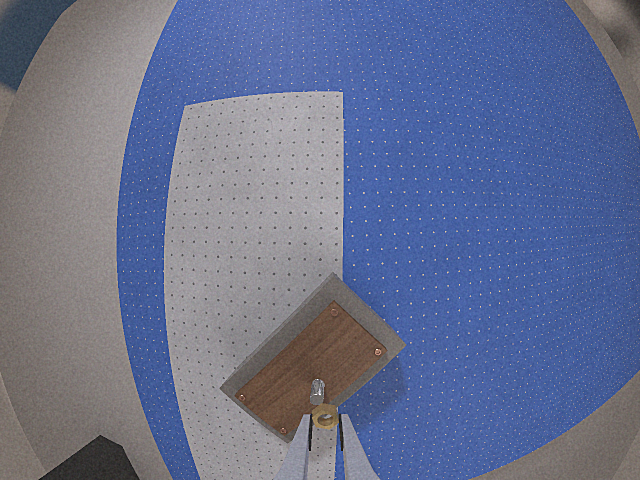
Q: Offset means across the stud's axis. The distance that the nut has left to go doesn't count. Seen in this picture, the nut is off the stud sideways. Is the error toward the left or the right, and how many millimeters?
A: Toward the right, 6.7 mm

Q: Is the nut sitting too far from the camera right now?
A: Yes

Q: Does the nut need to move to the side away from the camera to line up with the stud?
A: No

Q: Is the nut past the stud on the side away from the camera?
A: Yes
